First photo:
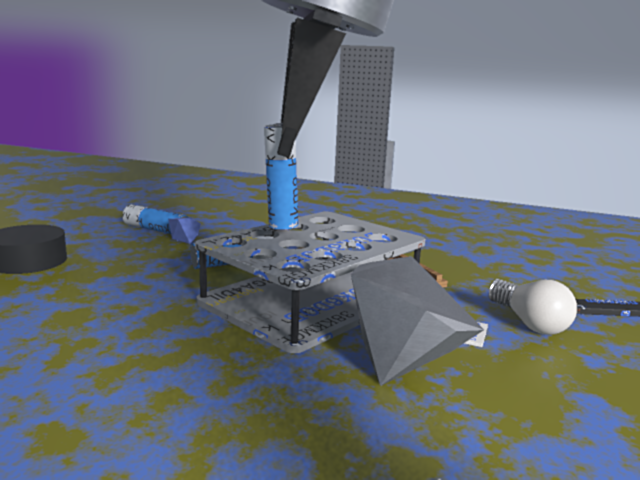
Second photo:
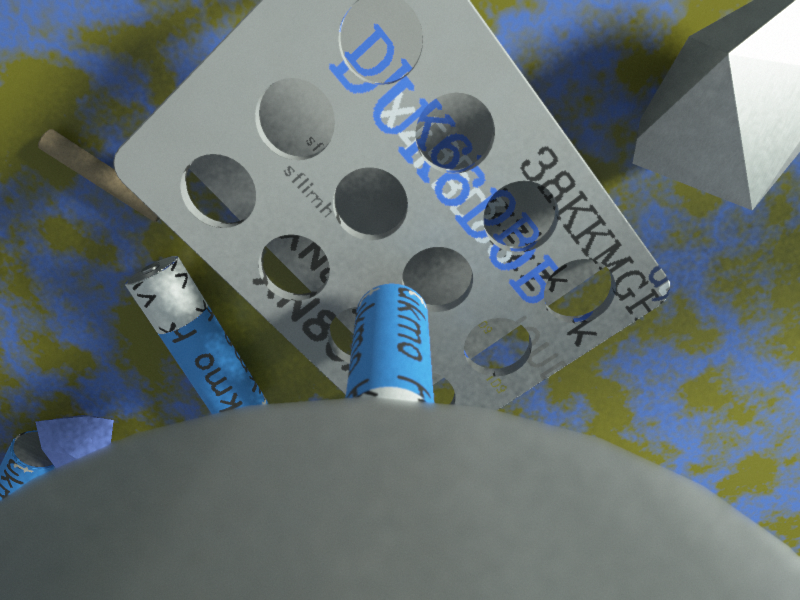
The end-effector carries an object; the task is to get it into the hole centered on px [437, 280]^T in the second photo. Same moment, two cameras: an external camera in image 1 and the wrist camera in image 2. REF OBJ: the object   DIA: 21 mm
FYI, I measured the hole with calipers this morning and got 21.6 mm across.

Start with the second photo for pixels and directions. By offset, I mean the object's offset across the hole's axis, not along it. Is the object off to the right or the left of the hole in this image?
The left

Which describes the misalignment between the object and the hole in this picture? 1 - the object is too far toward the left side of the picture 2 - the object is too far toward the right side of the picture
1

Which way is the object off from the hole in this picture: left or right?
left

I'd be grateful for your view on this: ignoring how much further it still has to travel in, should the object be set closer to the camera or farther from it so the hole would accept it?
closer

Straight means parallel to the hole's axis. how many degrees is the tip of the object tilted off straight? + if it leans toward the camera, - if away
+4°

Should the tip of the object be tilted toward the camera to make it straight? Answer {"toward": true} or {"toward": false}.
{"toward": false}

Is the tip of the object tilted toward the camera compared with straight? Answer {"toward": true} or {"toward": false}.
{"toward": true}
